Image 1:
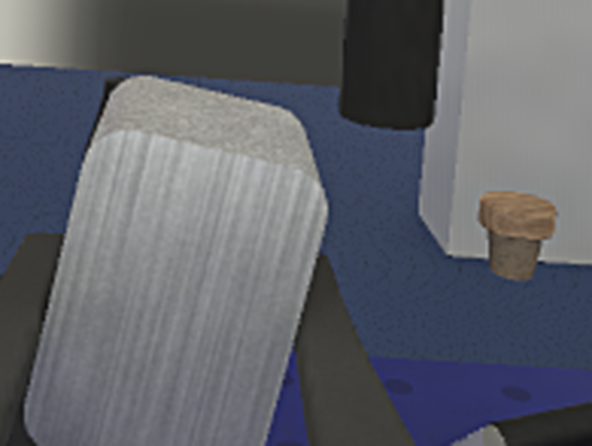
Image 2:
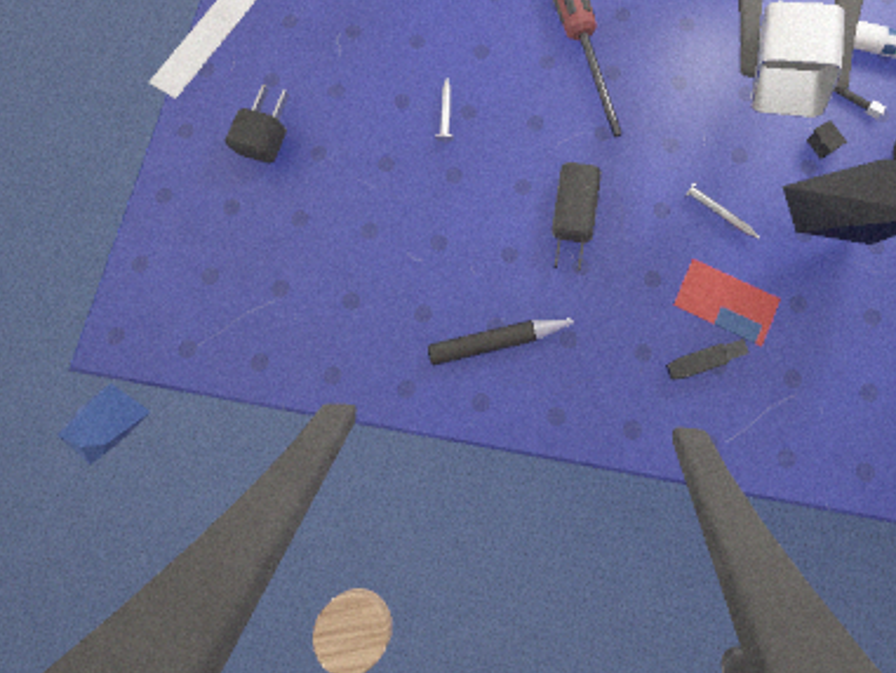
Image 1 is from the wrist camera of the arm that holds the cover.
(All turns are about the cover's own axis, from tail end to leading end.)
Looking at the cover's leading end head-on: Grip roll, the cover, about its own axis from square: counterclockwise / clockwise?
Counterclockwise
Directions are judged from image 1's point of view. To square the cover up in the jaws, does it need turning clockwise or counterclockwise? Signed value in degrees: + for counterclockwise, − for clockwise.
10
